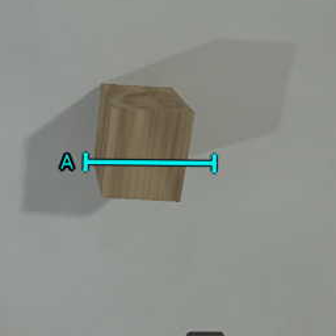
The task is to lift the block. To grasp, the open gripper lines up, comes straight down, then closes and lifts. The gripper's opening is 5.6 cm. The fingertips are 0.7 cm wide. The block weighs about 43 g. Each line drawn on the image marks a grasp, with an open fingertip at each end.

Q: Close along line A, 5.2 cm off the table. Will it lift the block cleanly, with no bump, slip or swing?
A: No
